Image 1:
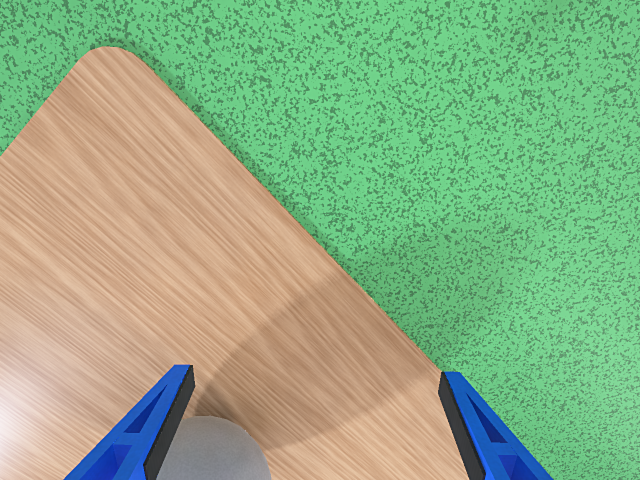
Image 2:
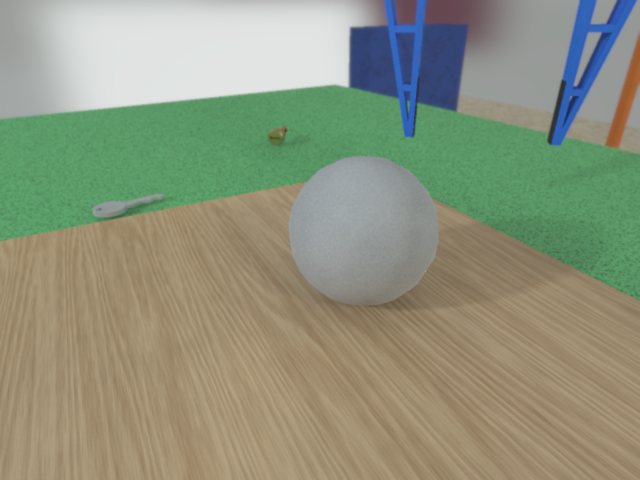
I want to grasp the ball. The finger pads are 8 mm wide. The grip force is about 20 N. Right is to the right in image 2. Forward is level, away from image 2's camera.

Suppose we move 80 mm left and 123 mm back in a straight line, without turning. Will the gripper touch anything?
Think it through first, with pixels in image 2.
Path of the gripper's tip: [478, 139] to [338, 256]
Height above the table: 52 mm to 52 mm
After 58 mm, a finger hits the ball at [362, 166].
Answer: Yes.
